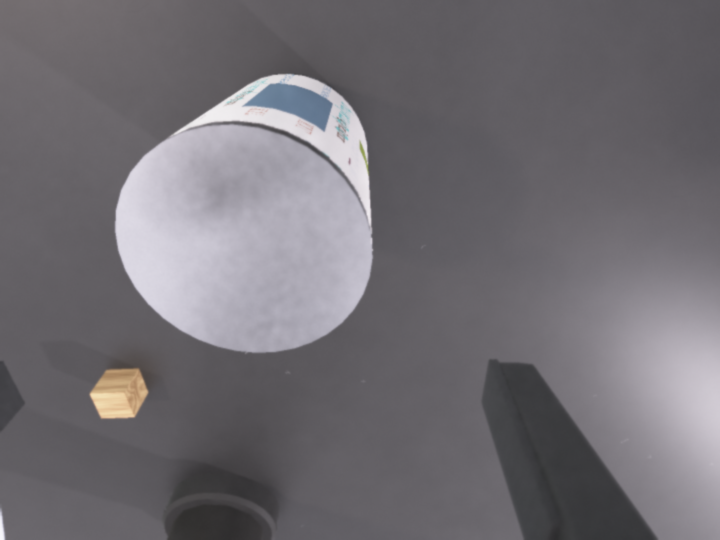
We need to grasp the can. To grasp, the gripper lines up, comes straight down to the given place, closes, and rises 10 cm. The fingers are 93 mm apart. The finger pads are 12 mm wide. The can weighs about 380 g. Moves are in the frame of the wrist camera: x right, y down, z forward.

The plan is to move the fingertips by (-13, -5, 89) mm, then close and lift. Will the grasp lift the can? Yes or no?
No

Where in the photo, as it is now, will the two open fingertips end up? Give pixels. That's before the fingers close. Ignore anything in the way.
(153, 312) and (389, 312)
